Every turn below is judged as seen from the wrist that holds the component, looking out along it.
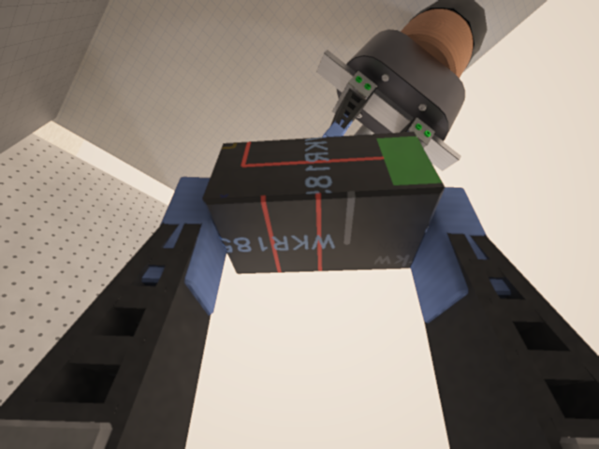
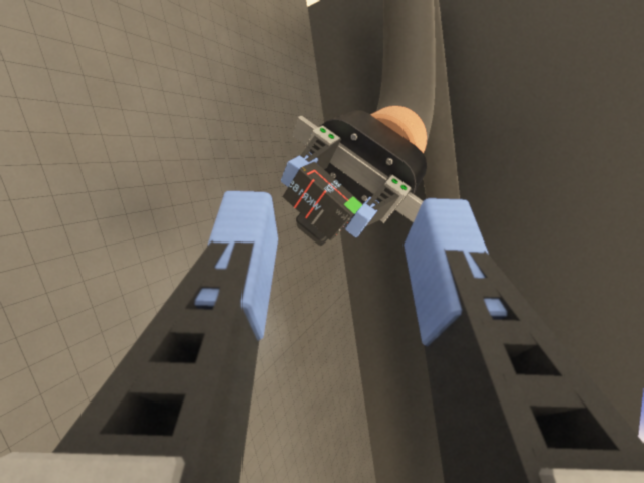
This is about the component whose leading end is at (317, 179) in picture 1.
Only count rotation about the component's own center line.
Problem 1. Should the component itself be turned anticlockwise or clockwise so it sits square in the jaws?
clockwise
